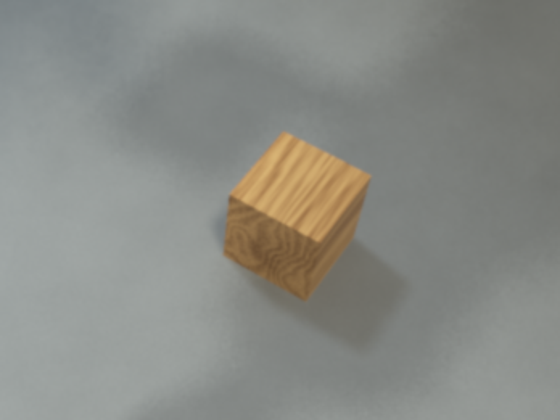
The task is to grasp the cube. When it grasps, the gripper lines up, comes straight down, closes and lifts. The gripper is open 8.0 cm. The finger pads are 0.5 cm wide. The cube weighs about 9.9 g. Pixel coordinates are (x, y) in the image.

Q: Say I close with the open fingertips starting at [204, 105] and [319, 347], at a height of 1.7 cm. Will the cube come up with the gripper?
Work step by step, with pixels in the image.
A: Way in: clear.
The fingers overlap it by 0.9 cm from their tips.
They meet a corner or a slope.
That's too steep for friction to hold.
Answer: No.
